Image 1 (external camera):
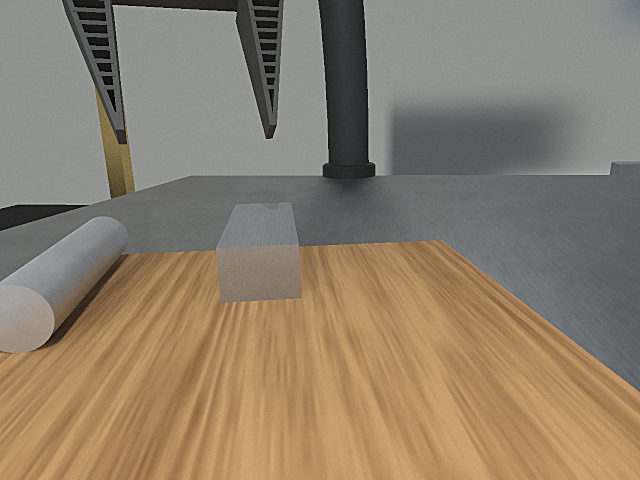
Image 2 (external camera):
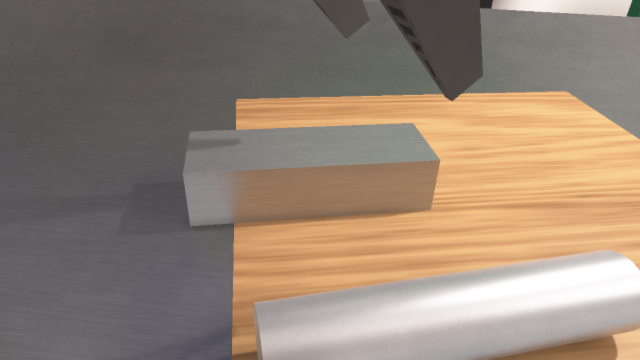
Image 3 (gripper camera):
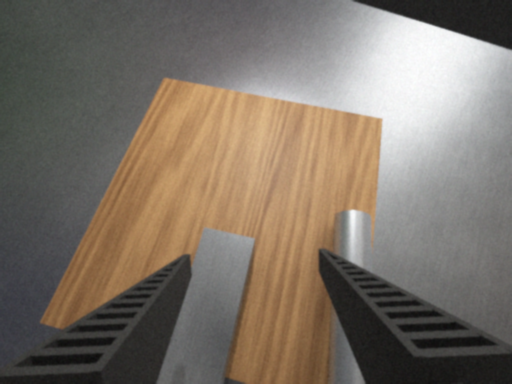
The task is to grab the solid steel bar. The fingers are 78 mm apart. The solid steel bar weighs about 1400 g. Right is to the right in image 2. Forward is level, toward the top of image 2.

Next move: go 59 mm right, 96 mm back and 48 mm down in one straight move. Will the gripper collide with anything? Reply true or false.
false
